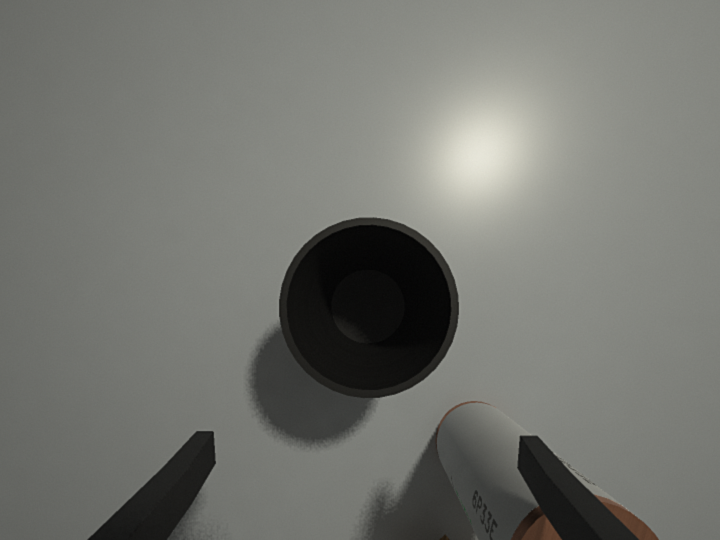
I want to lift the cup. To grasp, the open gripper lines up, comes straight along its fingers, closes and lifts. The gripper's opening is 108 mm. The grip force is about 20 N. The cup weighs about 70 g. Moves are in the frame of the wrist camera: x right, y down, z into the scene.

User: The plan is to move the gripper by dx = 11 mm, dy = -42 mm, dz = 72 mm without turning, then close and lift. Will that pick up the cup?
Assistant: Yes
